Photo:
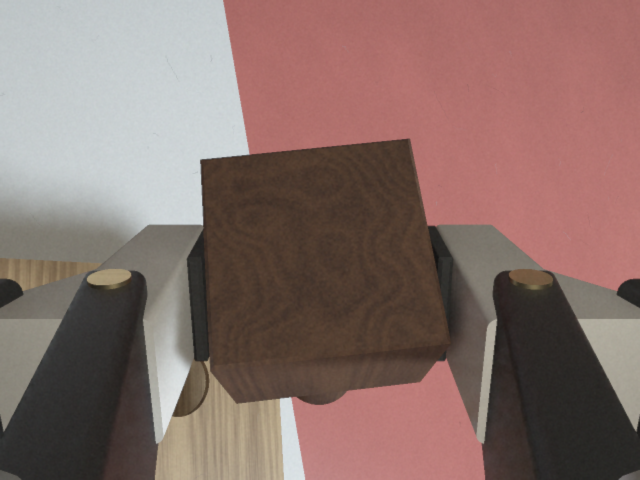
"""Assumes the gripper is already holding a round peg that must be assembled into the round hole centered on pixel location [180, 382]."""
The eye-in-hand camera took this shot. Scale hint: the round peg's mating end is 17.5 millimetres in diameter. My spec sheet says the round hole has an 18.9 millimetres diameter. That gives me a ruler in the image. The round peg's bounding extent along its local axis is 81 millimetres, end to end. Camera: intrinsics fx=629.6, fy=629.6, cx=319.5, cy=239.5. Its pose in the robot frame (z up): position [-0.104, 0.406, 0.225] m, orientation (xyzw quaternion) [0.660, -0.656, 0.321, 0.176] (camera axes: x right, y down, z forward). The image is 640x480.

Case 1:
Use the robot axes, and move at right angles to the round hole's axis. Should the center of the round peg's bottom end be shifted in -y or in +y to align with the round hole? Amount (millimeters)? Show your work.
Move down in the image ≈ 1.2 mm, along [-1.00, 0.02, 0.00]
Move away from the camera ≈ -14.9 mm, along [-0.02, -1.00, 0.00]
y: 1.2 × 0.02 + -14.9 × -1.0 = 14.9 mm
=> +y, 14.9 mm

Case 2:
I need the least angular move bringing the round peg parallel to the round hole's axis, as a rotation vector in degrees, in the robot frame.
[40, -13, 0]

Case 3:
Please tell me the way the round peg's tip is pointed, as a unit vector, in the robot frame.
[-0.21, -0.63, -0.75]

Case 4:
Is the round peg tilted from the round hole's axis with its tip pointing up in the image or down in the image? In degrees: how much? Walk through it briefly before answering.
Tip at (318, 370)
50 mm back along its center line: (318, 312)
If it were straight, that would be at (492, 360)
The difference has a component of 53.6 px up in the image
At about 5.58 px/mm, that's 53.6 / 5.58 = 9.6 mm
Its back end leans asin(9.6 / 50) = 11° that way, so its tip points down in the image
=> down, 11°

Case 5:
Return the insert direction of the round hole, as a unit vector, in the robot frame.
[0.00, 0.00, -1.00]

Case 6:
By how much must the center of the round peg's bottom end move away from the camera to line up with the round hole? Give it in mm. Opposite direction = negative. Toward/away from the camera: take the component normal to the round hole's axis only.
-14.9

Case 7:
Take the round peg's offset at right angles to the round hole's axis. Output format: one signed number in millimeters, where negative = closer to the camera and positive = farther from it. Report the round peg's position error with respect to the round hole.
14.9

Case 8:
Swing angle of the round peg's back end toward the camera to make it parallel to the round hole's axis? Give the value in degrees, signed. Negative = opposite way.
-40

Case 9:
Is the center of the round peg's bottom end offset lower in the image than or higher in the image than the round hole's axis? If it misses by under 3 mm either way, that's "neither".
neither

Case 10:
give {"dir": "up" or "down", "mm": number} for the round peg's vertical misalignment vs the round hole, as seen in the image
{"dir": "up", "mm": 1.2}
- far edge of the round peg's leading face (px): (345, 364)
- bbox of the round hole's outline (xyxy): [149, 348, 209, 417]
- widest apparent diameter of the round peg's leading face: 55 px
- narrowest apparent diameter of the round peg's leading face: 54 px
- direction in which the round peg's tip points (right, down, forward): [0.00, 0.39, 0.92]
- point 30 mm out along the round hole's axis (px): (240, 379)
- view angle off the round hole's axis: 29°

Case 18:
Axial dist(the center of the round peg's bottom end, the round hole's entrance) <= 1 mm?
no
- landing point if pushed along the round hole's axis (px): (225, 375)
